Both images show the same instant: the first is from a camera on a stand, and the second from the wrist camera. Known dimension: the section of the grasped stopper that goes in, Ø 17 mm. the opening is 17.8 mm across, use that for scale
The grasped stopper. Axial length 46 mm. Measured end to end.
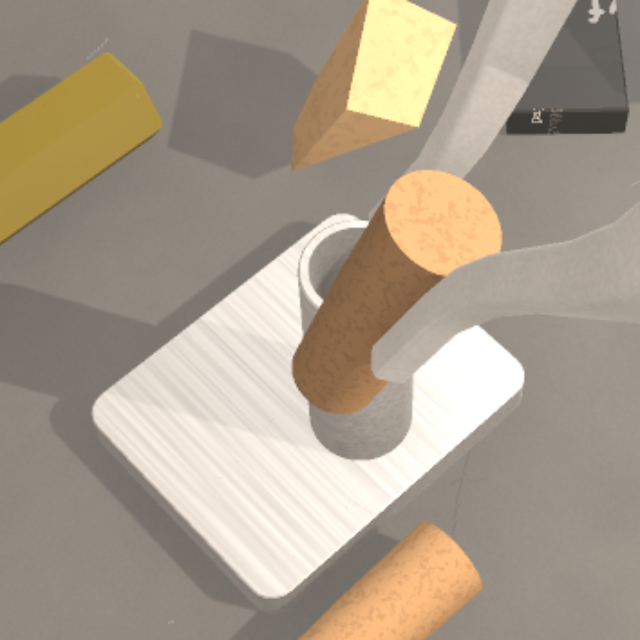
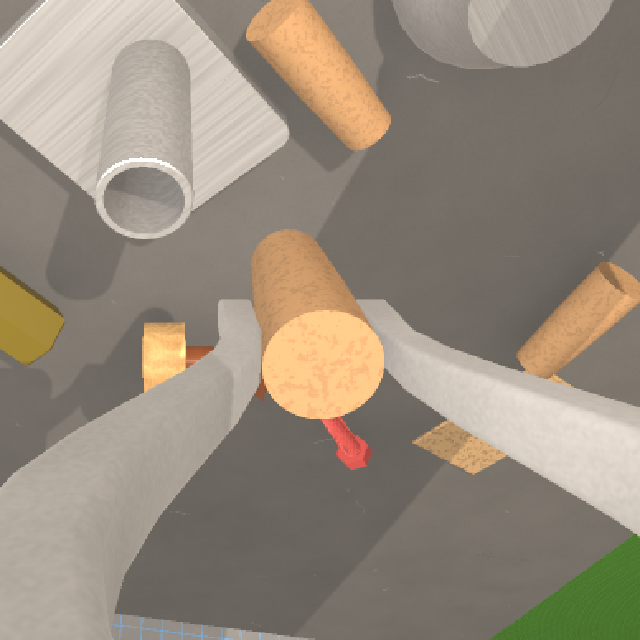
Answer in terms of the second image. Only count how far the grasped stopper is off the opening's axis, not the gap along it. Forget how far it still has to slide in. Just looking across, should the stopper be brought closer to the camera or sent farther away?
closer

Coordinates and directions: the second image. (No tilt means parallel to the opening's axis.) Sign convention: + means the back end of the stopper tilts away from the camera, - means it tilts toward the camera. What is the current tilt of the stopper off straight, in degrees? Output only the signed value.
-21

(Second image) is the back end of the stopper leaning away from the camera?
no

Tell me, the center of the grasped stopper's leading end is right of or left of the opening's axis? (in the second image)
Right

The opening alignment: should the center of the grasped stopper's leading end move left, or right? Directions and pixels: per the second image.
Left
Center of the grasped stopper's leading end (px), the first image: (334, 373)
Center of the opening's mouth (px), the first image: (357, 268)
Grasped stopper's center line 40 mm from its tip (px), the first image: (427, 244)
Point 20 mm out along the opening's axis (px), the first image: (355, 207)
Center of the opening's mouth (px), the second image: (144, 201)
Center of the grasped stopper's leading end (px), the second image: (287, 263)
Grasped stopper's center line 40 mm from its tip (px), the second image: (317, 348)
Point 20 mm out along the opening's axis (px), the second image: (140, 260)
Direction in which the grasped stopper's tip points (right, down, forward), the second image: [0.02, -0.36, 0.93]
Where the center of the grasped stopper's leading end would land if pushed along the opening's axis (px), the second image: (279, 216)
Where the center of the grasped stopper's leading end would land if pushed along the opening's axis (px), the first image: (336, 418)

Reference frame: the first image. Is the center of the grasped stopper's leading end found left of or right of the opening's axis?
Left

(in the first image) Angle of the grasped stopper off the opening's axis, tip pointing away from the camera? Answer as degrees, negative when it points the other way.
-1
